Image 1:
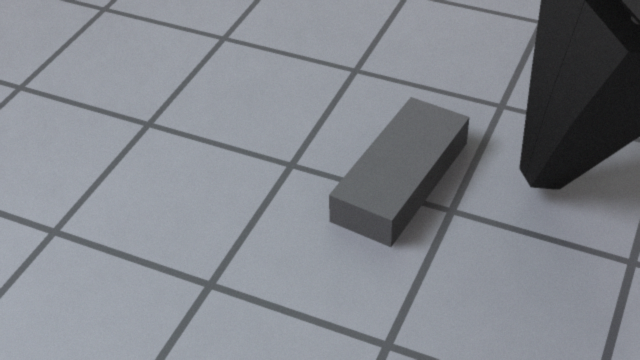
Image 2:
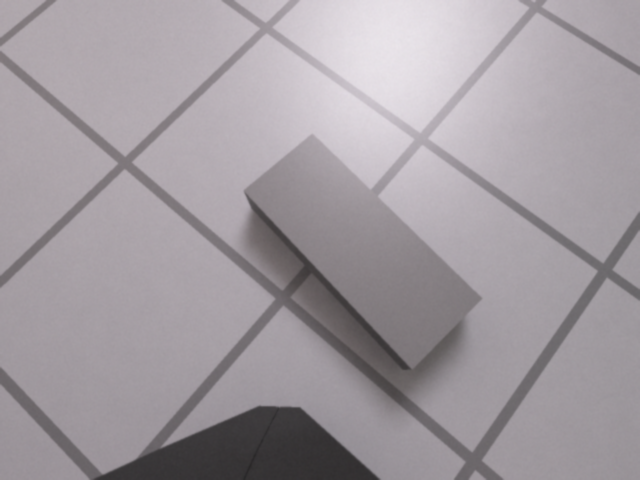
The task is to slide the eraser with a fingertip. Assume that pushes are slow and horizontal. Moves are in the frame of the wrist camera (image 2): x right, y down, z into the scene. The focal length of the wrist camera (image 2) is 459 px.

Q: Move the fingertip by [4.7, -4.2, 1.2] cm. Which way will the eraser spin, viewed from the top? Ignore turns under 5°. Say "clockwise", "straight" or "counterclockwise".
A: counterclockwise
